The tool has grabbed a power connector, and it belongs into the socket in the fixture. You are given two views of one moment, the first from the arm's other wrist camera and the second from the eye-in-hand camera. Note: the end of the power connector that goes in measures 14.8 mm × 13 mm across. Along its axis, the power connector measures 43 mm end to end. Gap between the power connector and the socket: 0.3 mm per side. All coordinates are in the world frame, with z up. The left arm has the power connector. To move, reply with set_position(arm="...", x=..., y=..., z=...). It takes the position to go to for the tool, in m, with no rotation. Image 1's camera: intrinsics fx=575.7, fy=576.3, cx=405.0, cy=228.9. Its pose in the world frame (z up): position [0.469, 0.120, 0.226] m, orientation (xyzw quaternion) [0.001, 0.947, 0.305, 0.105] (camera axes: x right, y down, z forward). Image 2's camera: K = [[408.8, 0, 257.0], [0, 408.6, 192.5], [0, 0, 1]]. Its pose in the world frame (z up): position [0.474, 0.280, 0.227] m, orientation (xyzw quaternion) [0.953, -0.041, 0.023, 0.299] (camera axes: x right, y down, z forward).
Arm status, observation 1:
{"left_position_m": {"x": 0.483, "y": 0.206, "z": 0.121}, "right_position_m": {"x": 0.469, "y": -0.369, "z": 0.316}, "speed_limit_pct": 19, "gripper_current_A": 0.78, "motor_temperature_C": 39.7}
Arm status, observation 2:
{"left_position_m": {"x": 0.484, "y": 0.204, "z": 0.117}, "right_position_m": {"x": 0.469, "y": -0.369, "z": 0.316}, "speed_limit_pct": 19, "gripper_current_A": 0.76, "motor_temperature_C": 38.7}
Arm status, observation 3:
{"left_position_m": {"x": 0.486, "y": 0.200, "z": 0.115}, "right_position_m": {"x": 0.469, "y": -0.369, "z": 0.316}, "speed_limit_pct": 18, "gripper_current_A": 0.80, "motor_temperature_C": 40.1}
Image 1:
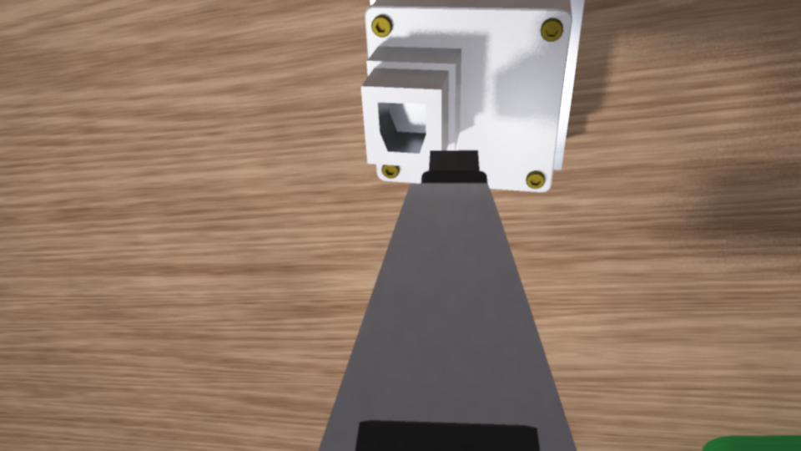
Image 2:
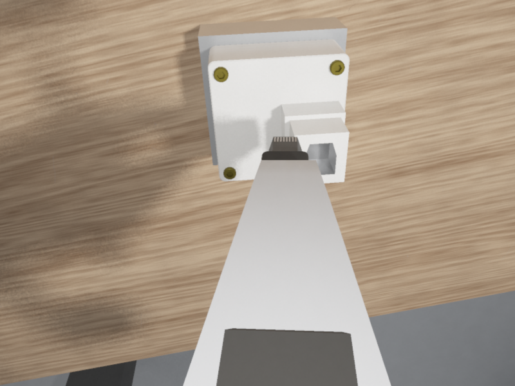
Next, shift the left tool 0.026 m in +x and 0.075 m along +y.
set_position(arm="left", x=0.512, y=0.275, z=0.115)
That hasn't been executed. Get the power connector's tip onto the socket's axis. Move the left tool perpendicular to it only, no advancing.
set_position(arm="left", x=0.502, y=0.191, z=0.115)
